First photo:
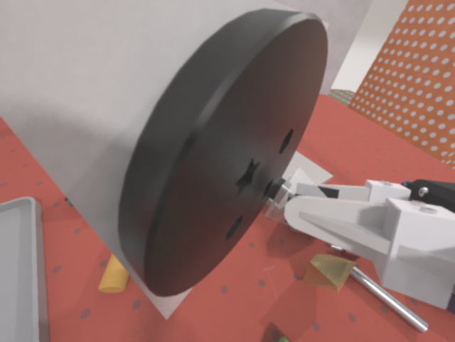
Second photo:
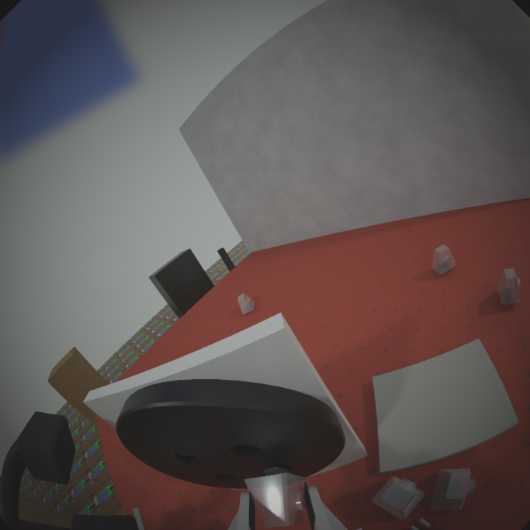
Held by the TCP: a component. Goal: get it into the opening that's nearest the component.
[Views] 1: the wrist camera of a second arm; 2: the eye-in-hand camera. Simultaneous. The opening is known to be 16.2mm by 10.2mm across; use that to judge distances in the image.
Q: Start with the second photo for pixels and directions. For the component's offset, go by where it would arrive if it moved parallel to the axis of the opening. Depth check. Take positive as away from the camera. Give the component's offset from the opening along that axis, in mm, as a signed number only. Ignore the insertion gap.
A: -5.2

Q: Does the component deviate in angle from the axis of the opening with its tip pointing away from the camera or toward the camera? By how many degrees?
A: toward, 4.5°

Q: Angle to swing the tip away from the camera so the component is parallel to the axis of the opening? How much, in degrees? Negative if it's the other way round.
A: 4.5

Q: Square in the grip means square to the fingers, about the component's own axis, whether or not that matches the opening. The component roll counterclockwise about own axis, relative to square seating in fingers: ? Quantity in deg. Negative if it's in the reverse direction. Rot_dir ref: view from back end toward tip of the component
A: 25.2
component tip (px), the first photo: [272, 185]
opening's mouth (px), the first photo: [267, 189]
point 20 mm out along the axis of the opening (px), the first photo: [293, 205]
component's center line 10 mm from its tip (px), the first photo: [284, 194]
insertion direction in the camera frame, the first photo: [-0.78, -0.47, 0.40]
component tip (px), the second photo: [276, 469]
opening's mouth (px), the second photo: [280, 469]
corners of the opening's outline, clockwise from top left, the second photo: [267, 467], [282, 464], [293, 469], [279, 473]
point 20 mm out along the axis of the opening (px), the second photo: [284, 497]
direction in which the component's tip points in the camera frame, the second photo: [-0.07, -0.43, 0.90]
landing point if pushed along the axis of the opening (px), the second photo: [276, 467]
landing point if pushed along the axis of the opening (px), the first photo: [269, 184]
